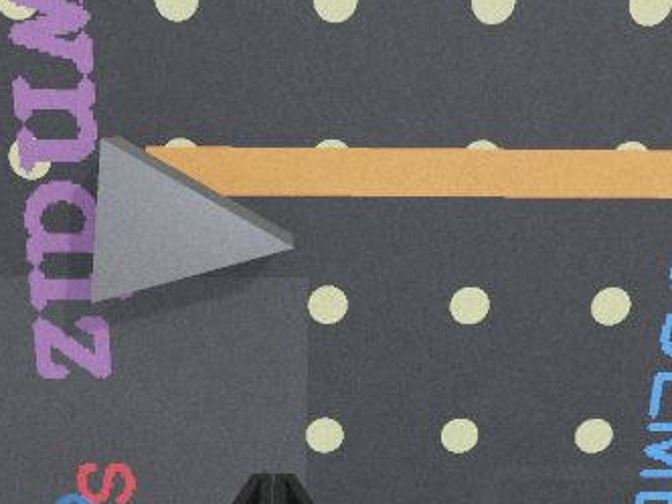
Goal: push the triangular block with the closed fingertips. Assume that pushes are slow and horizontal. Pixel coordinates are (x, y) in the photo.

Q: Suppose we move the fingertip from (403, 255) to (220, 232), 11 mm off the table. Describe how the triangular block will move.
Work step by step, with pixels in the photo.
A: In the photo, it goes mostly left.
The center of mass is at (168, 225).
The push's line passes through the center of mass.
Pushing left, through the center of mass, slides it with almost no turn.
Answer: It slides along with almost no turn.
